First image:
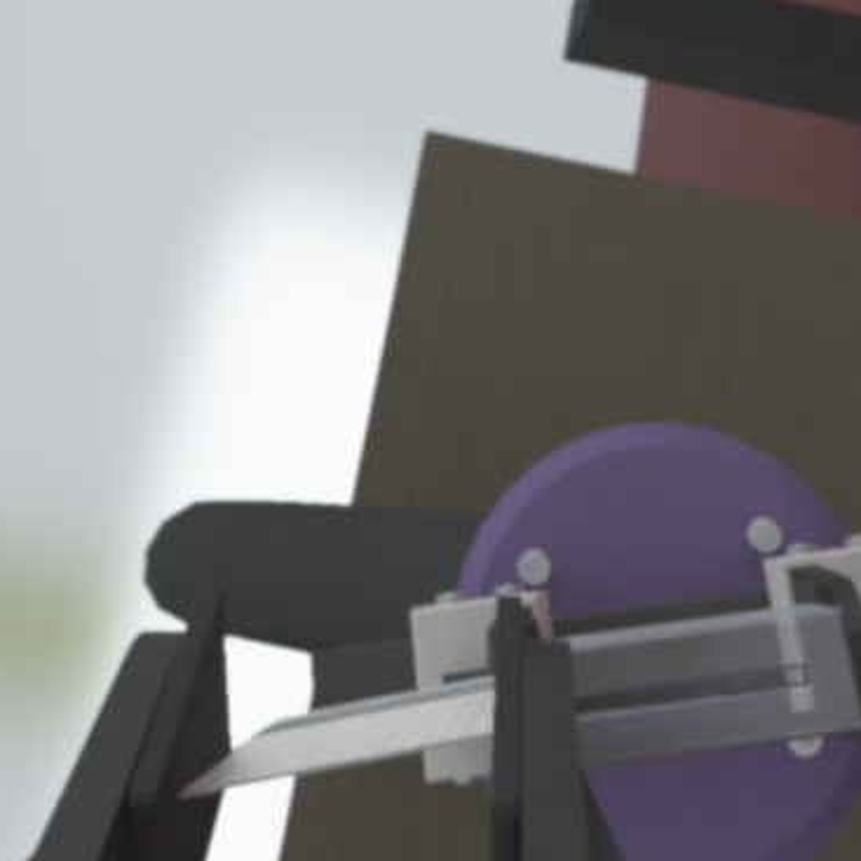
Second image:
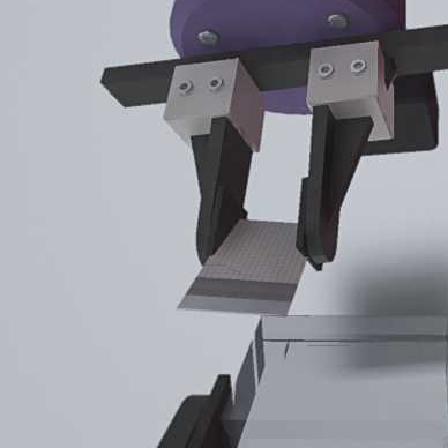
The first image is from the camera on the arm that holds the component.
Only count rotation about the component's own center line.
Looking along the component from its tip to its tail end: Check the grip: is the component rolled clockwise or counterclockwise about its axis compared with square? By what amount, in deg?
clockwise, 12°

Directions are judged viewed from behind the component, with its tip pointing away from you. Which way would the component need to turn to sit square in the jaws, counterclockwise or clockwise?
clockwise

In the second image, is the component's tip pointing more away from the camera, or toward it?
toward

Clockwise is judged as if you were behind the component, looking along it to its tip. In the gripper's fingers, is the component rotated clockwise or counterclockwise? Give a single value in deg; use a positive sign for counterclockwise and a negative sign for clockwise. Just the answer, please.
12

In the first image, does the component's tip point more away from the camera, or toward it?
away
